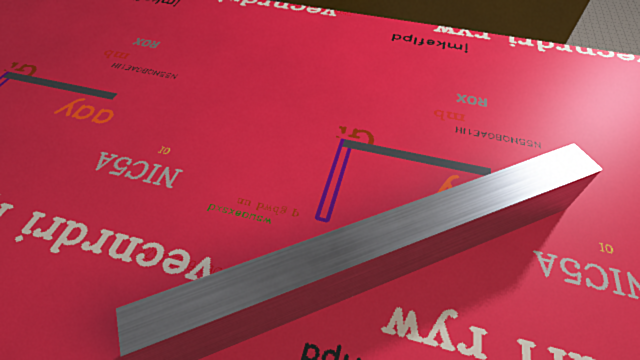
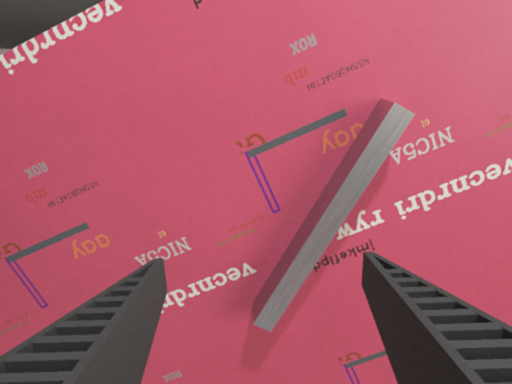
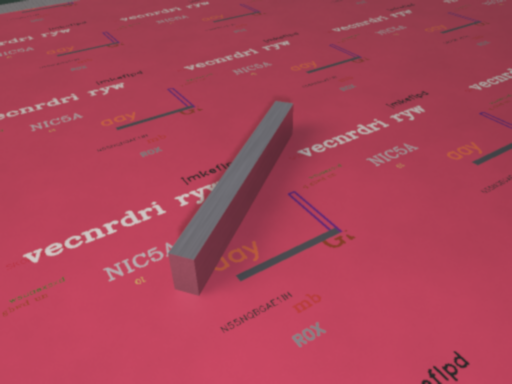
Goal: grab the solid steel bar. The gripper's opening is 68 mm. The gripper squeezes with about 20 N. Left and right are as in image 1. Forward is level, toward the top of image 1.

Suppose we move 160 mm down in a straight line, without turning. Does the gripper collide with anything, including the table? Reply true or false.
false
